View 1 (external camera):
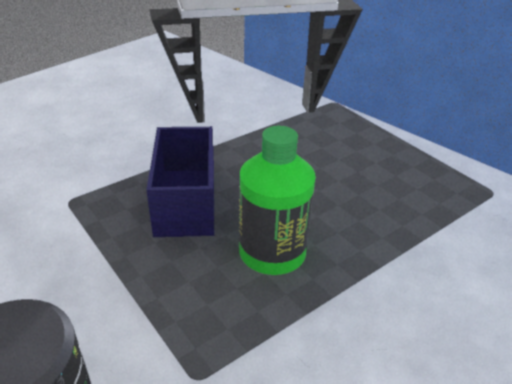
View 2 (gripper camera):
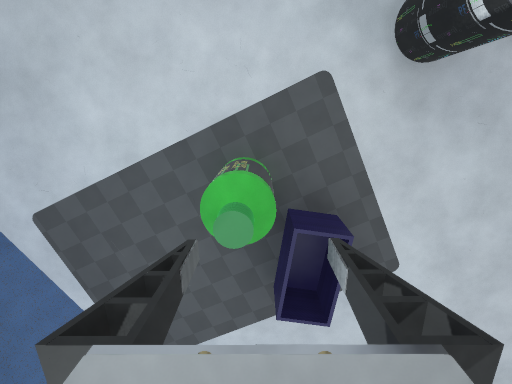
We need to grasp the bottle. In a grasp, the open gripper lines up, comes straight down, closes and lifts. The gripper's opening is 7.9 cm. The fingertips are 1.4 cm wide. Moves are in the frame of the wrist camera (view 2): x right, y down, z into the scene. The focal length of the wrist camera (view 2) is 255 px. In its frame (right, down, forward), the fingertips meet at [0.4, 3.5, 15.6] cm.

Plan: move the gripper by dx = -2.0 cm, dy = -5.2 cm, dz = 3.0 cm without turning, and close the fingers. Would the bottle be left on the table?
Yes

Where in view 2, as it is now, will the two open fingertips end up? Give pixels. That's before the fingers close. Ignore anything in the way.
[180, 169] and [288, 167]

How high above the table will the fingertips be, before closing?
10.5 cm
